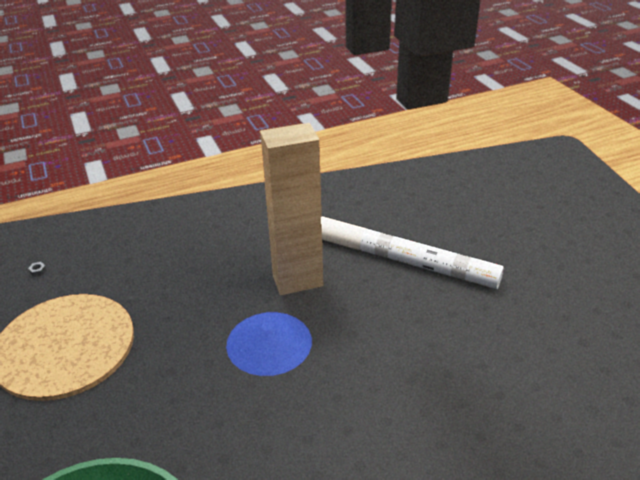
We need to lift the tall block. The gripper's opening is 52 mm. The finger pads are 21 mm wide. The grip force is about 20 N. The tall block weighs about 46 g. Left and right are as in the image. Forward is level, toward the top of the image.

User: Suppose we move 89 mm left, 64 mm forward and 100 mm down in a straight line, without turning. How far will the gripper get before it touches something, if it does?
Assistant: About 117 mm
